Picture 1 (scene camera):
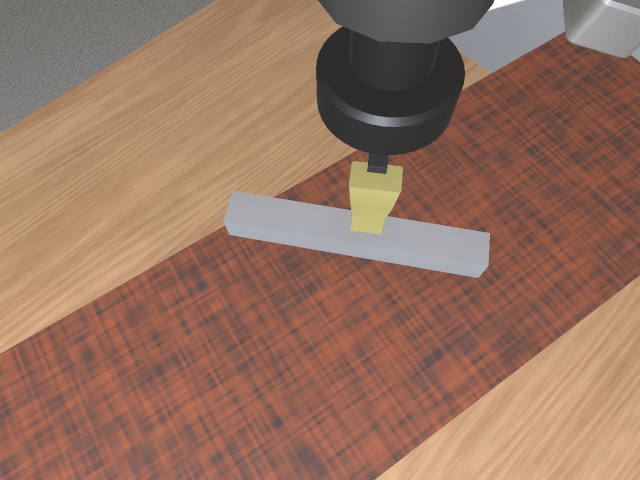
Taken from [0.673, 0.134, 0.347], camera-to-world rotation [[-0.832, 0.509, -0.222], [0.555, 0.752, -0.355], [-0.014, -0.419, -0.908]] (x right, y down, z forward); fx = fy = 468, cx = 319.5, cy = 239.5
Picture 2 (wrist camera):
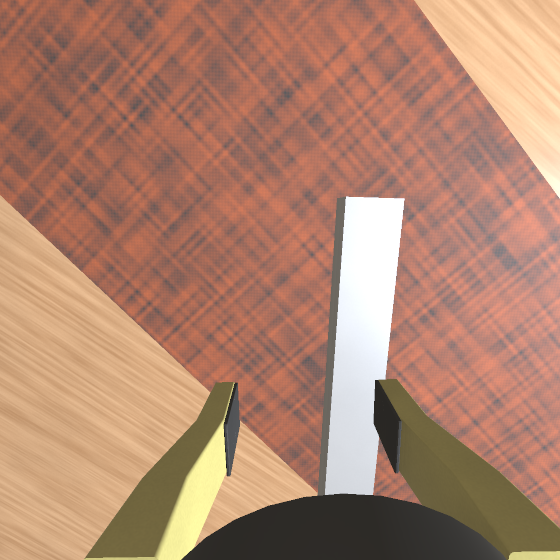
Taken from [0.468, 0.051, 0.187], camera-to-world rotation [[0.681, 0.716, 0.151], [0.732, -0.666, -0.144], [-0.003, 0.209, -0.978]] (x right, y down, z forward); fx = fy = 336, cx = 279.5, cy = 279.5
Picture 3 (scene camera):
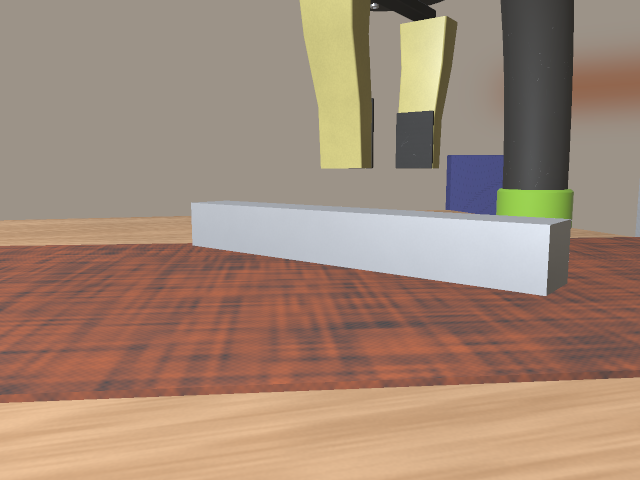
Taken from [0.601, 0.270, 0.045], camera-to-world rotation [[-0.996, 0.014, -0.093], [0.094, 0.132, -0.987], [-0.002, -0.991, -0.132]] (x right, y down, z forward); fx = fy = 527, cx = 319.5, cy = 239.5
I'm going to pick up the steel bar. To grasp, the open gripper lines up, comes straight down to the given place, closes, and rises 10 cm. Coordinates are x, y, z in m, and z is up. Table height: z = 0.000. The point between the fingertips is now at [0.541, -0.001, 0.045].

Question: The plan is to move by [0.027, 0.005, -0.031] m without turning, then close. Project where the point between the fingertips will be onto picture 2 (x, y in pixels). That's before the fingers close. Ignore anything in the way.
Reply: [340, 397]

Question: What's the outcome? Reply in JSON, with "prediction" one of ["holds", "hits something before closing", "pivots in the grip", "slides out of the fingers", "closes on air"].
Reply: {"prediction": "holds"}

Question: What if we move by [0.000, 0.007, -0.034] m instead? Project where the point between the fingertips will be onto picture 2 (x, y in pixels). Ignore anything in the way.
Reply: [311, 361]

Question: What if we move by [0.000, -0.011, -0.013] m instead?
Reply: [288, 402]

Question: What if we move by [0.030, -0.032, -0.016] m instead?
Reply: [297, 459]
